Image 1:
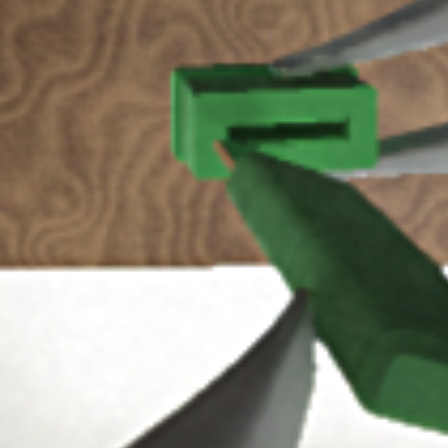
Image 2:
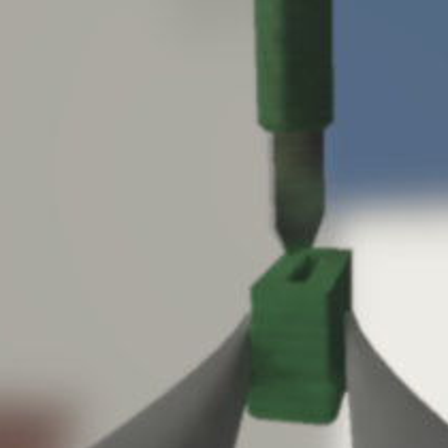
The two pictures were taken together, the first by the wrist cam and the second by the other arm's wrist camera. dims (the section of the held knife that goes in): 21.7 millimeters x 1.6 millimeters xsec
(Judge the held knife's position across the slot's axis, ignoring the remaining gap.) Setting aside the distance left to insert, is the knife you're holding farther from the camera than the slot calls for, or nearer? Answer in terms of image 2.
Farther
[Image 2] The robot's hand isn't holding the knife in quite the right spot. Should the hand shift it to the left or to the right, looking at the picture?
It should shift it to the right.
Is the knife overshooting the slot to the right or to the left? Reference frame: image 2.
left
